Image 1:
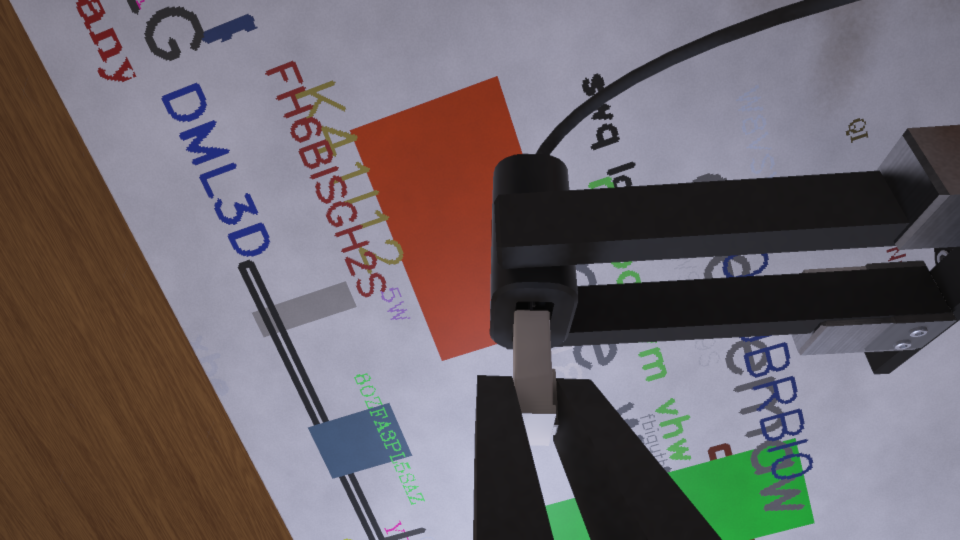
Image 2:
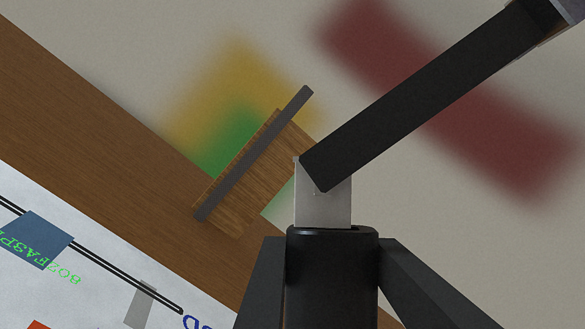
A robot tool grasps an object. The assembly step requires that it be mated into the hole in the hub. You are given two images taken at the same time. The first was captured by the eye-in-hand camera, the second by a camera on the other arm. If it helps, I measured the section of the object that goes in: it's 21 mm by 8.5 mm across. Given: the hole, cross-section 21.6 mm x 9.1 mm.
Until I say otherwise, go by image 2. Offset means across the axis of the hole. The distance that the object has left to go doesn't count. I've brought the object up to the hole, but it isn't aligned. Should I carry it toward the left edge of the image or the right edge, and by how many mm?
The right edge, 3.0 mm
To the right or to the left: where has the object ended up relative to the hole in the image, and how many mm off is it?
To the left, 3.0 mm
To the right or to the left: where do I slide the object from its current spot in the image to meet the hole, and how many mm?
To the right, 3.0 mm
